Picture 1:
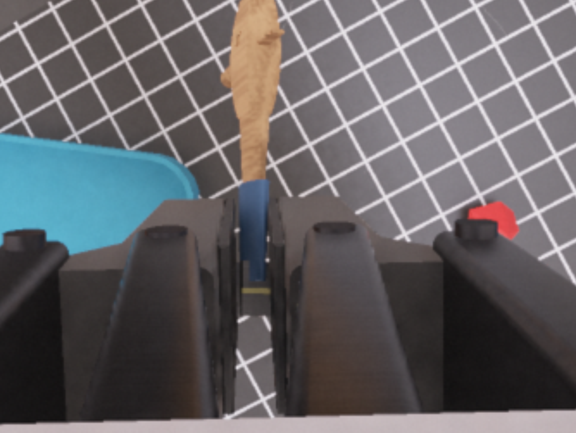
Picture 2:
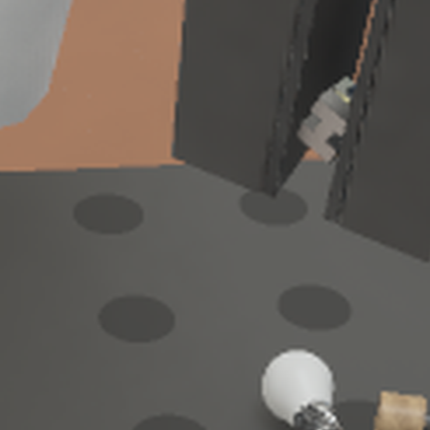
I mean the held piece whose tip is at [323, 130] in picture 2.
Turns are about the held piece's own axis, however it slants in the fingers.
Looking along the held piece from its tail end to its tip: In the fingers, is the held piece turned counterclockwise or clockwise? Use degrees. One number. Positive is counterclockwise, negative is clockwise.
19

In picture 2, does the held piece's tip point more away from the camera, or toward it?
Toward

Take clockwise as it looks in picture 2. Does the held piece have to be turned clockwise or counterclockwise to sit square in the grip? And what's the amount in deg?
19 degrees counterclockwise
